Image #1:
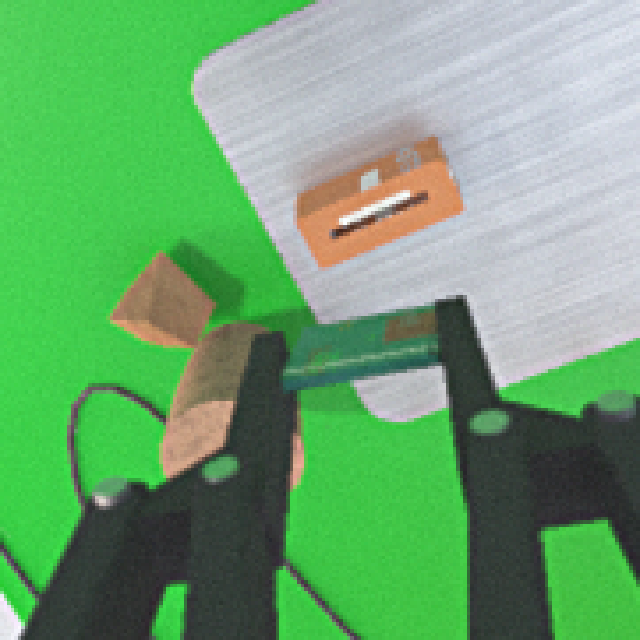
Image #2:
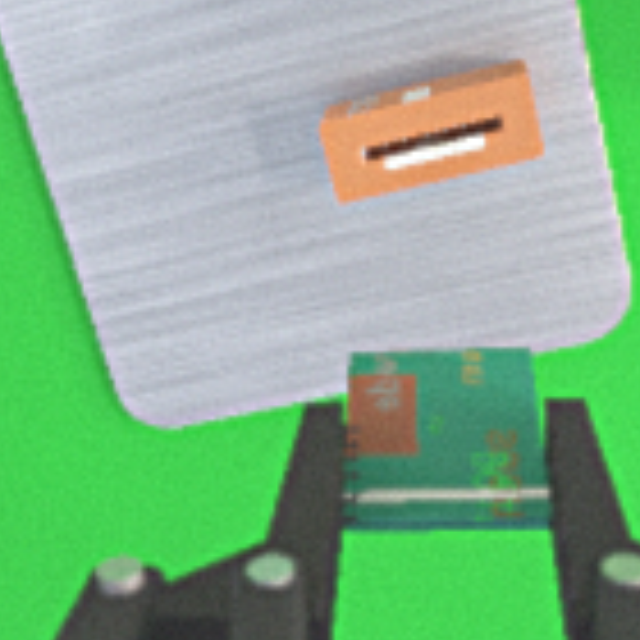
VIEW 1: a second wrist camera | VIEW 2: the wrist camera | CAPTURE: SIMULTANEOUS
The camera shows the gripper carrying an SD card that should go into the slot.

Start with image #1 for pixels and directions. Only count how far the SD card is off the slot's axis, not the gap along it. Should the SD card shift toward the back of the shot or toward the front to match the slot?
Toward the back
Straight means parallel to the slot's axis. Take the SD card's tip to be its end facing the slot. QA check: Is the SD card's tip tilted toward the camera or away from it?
The tip is tilted 17° away from the camera.
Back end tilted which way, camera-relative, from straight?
Toward the camera.
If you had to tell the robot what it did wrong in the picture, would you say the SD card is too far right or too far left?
I'd say it's too far left.
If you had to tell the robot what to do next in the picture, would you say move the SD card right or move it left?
I'd say move it right.
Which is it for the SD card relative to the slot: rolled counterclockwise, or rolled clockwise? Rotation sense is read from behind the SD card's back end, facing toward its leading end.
clockwise
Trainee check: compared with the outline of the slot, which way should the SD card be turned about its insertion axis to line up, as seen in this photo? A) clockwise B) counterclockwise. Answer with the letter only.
B
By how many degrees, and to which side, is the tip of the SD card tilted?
4° to the right
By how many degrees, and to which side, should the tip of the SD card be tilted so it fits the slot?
4° to the left
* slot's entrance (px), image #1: [379, 216]
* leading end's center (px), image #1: [371, 320]
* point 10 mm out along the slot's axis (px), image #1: [381, 235]
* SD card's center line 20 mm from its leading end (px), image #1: [364, 351]
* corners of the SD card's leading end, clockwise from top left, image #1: [303, 327], [438, 302], [441, 313], [306, 338]
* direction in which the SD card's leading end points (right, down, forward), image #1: [0.17, -0.22, 0.96]
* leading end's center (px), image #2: [439, 354]
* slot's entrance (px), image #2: [431, 140]
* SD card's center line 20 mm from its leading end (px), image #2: [444, 456]
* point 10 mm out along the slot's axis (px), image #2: [430, 153]
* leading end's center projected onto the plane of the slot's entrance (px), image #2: [444, 215]
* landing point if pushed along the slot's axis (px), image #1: [358, 165]
